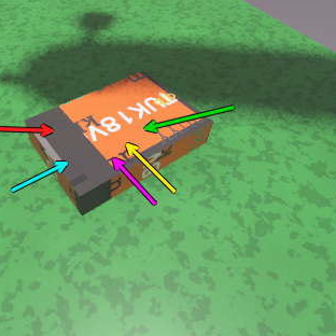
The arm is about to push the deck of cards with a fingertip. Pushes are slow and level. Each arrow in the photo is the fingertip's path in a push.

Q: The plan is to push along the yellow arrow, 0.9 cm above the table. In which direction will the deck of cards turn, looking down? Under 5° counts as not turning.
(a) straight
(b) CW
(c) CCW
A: a
